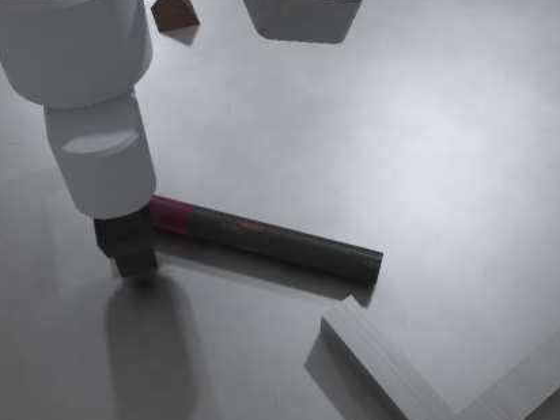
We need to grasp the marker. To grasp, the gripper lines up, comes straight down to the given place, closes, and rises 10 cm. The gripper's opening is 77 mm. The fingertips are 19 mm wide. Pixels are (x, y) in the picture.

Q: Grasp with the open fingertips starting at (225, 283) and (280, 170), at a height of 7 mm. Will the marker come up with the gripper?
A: Yes.
